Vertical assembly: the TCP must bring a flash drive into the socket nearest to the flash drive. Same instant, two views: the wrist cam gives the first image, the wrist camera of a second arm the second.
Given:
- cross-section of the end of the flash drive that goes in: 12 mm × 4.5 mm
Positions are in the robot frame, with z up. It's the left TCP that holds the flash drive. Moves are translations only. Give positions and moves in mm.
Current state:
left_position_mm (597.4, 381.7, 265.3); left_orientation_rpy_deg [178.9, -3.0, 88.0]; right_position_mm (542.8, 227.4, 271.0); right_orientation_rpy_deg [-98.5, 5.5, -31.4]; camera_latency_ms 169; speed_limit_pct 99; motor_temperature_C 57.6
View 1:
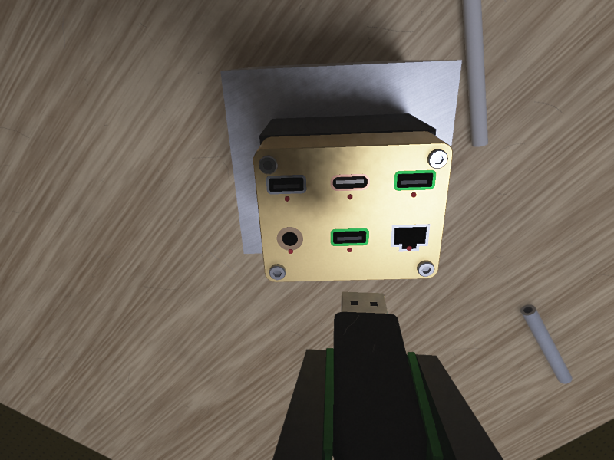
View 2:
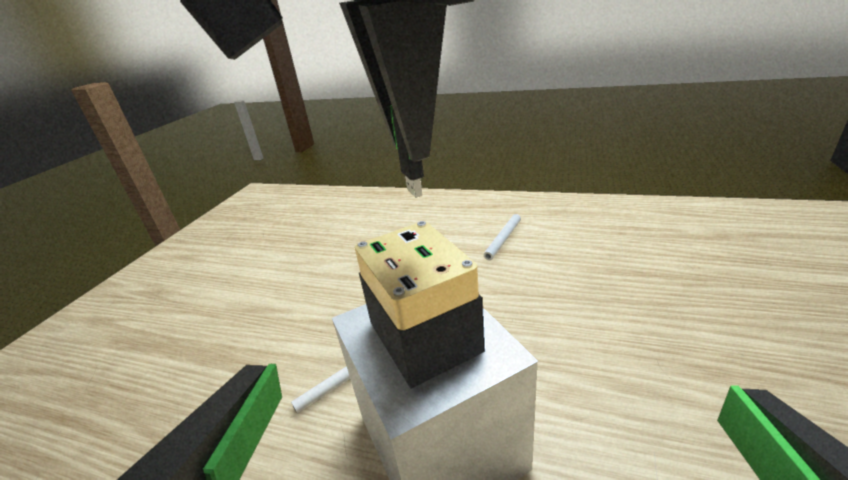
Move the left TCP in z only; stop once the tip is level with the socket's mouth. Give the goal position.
(597.4, 381.7, 224.3)
